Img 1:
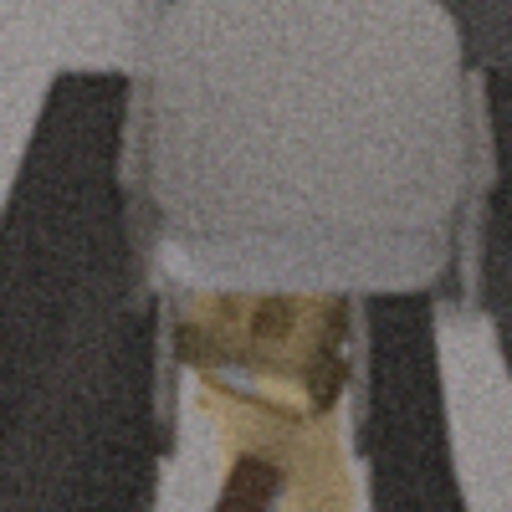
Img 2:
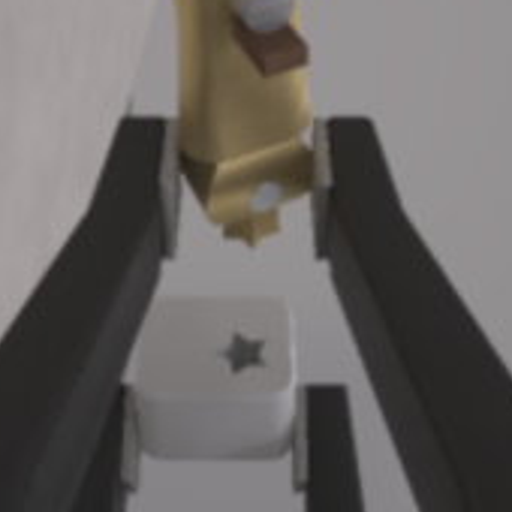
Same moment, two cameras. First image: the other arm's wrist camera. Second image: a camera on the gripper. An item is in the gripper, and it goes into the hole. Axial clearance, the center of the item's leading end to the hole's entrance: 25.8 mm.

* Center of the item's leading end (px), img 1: (254, 278)
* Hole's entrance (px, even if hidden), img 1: (258, 201)
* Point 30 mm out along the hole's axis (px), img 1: (264, 310)
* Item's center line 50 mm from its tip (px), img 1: (280, 447)
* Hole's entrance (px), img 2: (243, 352)
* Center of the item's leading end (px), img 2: (250, 229)
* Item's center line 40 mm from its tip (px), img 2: (238, 22)
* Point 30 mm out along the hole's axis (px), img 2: (243, 217)
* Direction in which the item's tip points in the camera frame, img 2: [0.05, 0.81, 0.59]
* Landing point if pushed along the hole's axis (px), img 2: (249, 343)
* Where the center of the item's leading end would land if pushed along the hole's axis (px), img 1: (247, 181)
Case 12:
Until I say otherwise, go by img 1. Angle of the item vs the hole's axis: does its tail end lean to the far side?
No
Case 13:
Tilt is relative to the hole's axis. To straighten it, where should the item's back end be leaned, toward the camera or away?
It should be leaned away from the camera.
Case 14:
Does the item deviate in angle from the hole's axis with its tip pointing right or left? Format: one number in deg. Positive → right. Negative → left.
-2
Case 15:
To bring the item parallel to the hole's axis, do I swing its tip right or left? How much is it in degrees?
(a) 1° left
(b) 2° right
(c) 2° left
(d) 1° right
b
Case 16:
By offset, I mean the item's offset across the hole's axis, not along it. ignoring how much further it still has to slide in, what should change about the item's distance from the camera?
make it closer
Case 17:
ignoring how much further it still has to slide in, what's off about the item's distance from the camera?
it's too far
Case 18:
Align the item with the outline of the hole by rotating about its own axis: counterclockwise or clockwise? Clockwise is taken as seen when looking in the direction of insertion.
Clockwise
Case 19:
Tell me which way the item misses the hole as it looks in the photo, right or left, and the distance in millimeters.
Left, 0.9 millimeters
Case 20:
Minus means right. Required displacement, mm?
-0.9 mm
